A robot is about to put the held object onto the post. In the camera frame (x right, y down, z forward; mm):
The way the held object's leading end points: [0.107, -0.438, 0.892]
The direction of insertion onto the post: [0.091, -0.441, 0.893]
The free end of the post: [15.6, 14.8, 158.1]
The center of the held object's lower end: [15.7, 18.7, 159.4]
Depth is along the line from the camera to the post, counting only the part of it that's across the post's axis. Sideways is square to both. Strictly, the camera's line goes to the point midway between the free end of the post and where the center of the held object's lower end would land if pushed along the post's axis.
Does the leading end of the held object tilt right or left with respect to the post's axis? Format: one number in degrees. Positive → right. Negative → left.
1
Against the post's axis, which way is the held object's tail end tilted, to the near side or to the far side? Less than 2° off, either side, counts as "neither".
neither
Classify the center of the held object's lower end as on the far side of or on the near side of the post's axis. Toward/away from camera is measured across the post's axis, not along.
Far side
